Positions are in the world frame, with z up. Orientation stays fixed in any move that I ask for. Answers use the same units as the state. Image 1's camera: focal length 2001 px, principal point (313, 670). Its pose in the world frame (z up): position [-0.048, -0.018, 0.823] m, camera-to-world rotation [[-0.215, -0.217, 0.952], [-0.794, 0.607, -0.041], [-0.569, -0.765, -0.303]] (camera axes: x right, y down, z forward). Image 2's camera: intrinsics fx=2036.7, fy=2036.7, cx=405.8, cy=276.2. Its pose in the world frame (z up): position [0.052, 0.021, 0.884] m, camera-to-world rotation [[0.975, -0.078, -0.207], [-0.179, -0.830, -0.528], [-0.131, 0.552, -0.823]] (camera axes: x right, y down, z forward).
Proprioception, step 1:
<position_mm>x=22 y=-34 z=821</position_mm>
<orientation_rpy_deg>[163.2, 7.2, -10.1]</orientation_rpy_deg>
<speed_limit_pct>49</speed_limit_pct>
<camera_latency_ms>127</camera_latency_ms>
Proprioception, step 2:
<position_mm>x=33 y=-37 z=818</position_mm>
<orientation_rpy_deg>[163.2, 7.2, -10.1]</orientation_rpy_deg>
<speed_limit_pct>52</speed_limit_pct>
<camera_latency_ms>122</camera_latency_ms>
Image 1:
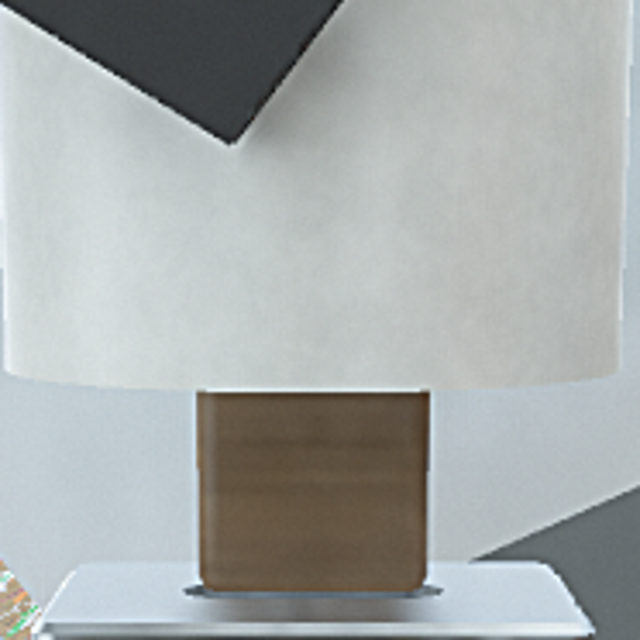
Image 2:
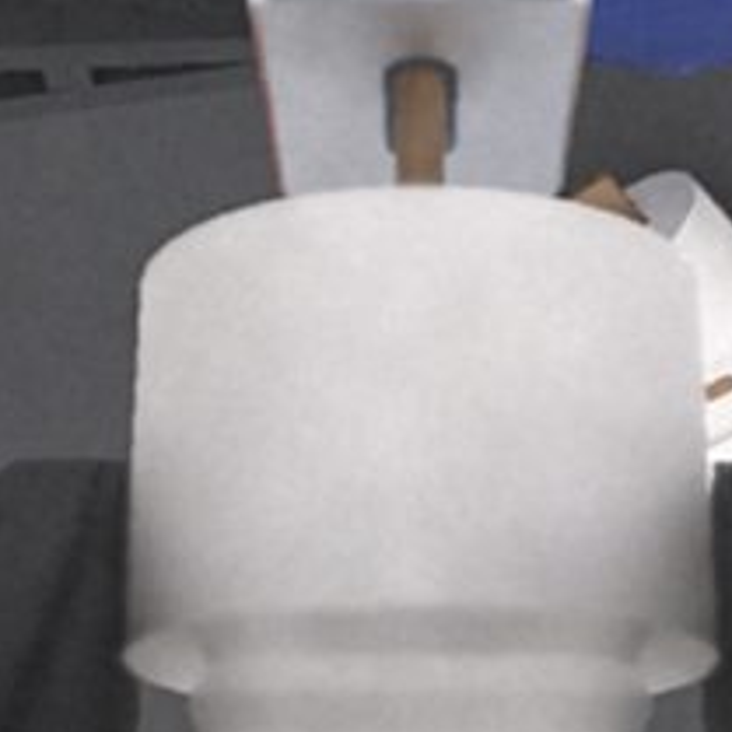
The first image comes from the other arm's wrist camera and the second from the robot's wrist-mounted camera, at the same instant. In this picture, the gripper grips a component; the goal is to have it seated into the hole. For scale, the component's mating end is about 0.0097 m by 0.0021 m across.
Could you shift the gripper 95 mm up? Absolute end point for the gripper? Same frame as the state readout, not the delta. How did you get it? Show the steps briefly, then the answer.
Now at x=33 y=-37 z=818
Move by x=0 y=0 z=95
x: 33 + 0 = 33
y: -37 + 0 = -37
z: 818 + 95 = 913
=> x=33 y=-37 z=913
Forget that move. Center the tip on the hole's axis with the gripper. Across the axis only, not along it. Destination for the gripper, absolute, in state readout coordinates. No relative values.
x=33 y=-37 z=818
